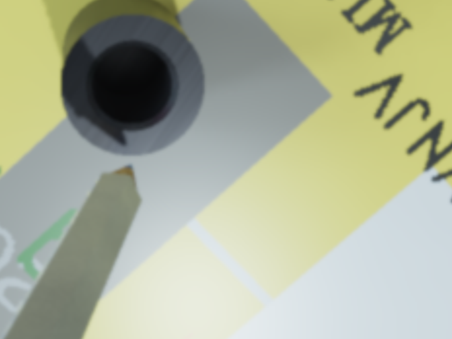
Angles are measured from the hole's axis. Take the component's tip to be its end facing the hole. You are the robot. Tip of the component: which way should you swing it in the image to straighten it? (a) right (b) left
b

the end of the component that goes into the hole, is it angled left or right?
right

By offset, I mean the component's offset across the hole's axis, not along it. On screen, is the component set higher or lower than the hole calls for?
lower
